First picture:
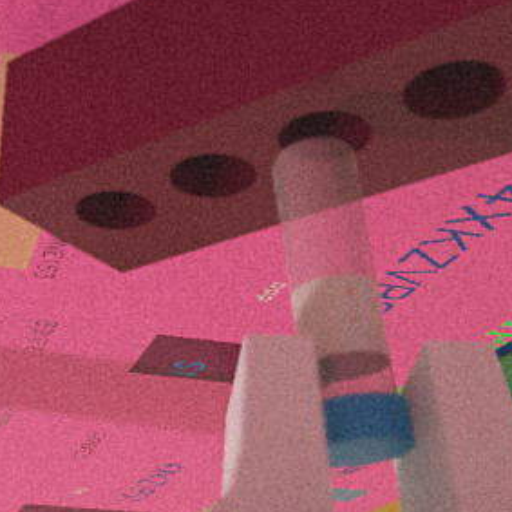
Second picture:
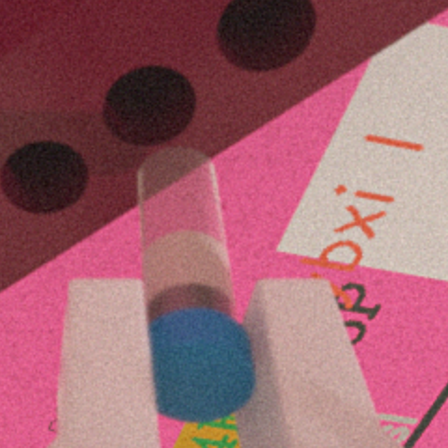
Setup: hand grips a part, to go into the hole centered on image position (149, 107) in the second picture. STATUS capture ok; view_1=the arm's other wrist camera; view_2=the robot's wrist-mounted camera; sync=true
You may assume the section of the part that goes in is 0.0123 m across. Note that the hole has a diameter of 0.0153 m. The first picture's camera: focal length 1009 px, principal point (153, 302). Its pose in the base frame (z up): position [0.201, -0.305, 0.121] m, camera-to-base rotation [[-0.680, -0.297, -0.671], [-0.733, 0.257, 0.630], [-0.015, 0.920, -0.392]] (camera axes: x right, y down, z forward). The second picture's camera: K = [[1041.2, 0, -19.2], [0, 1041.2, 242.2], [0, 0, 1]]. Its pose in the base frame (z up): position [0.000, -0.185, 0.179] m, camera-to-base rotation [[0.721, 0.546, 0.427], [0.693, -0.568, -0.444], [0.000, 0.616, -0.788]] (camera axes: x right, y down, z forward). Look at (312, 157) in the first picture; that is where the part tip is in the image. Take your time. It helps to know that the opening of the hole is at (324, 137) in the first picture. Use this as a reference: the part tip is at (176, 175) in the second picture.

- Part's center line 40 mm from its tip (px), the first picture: (352, 409)
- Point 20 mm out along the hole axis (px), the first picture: (331, 247)
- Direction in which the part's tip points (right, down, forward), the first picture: [-0.08, -0.91, 0.40]
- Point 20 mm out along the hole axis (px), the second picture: (166, 176)
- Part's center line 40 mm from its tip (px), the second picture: (193, 349)
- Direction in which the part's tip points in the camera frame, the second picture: [0.09, -0.62, 0.78]
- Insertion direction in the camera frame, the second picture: [0.00, -0.62, 0.79]
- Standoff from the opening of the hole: 8.6 mm
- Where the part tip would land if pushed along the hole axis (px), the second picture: (168, 146)
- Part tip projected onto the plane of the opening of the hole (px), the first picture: (309, 109)

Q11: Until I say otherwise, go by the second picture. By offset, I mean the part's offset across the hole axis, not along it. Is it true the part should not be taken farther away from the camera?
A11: Yes

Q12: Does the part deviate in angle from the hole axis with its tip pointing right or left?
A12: Right

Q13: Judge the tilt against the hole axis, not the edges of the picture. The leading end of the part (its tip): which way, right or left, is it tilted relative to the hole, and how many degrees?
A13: Right, 5°

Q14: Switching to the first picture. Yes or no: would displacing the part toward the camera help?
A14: No

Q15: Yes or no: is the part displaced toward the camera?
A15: Yes
